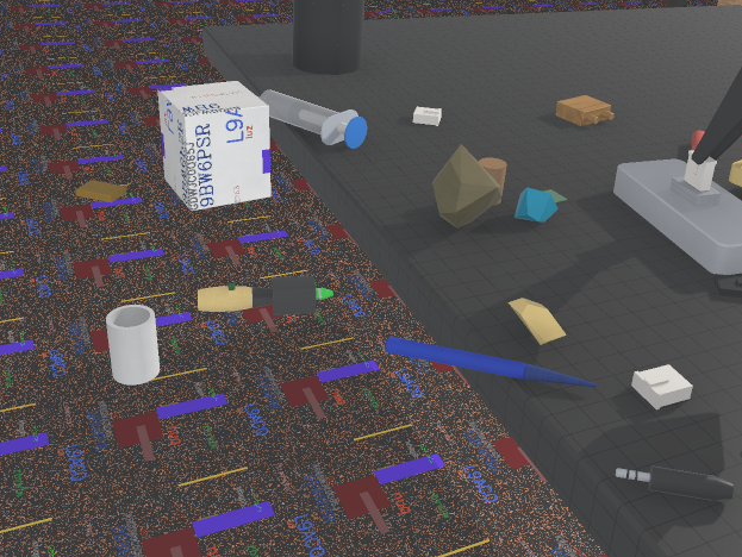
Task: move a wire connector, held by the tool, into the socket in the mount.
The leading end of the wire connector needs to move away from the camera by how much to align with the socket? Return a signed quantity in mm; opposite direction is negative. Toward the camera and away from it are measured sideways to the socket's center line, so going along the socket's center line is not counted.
0
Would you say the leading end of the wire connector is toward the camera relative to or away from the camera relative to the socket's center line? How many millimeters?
0 mm
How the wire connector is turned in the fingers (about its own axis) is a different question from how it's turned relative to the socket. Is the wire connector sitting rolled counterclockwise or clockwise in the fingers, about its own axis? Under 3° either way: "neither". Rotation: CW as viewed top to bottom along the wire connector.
Clockwise
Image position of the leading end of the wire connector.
[696, 185]
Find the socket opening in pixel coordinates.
[696, 185]
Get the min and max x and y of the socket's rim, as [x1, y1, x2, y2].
[682, 179, 710, 192]
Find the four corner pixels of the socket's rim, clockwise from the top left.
[682, 180], [693, 179], [710, 190], [699, 192]
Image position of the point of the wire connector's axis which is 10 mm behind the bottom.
[699, 171]
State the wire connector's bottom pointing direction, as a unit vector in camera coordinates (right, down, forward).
[-0.08, 0.88, 0.46]
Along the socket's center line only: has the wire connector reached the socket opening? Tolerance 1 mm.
Yes
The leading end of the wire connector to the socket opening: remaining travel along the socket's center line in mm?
0 mm
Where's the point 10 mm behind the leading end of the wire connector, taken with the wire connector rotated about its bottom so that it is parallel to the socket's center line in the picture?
[699, 171]
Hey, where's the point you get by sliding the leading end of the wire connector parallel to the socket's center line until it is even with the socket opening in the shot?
[696, 185]
